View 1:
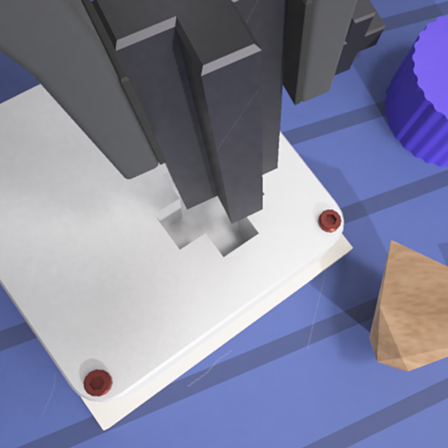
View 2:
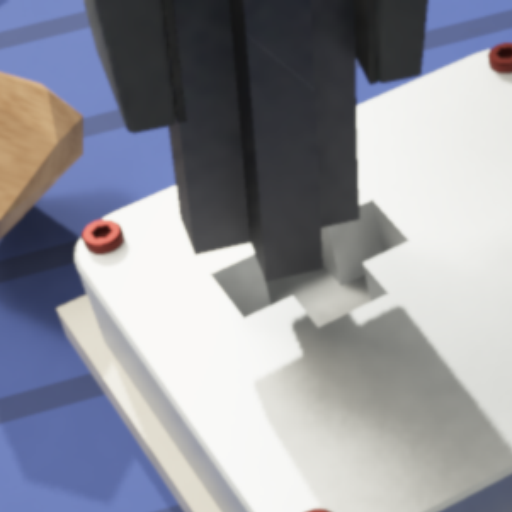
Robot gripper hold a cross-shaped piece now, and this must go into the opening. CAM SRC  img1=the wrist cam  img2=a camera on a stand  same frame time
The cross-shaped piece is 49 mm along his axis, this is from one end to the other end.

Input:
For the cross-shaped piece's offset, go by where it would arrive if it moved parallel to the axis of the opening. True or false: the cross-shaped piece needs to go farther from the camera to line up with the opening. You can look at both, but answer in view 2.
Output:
True
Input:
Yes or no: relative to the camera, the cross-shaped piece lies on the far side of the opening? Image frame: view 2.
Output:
No
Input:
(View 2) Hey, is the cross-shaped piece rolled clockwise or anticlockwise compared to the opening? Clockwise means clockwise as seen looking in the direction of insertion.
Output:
clockwise
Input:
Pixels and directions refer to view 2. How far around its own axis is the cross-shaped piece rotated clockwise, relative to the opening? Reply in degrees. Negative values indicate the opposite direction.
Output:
11
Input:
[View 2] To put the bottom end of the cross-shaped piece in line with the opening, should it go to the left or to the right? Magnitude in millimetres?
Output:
4.2 mm right
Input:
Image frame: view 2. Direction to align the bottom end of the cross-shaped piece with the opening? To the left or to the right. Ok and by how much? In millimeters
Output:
4.2 mm right
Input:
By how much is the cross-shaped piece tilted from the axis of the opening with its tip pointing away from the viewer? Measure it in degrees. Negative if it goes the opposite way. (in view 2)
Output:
3
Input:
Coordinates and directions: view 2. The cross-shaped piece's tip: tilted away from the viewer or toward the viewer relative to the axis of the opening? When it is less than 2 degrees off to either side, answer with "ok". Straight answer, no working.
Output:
away
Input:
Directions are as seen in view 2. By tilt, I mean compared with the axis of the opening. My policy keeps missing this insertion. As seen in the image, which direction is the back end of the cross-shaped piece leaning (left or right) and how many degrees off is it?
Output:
Right, 7 degrees
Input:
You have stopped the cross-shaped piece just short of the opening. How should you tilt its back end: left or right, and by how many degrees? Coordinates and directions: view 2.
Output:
Left, 7°
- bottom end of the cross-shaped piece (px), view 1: [225, 176]
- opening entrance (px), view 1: [210, 204]
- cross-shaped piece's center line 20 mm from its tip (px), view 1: [216, 125]
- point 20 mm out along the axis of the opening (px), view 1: [211, 165]
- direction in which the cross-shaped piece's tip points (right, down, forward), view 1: [0.00, 0.21, 0.98]
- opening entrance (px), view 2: [309, 257]
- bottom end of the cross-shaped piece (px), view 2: [270, 221]
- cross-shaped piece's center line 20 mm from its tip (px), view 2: [262, 110]
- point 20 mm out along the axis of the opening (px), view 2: [284, 150]
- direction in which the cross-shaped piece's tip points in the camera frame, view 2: [-0.07, 0.64, 0.76]
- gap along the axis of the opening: 9.7 mm
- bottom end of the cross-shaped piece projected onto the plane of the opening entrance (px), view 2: [283, 272]
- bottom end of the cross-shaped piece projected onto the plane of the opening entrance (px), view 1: [224, 193]
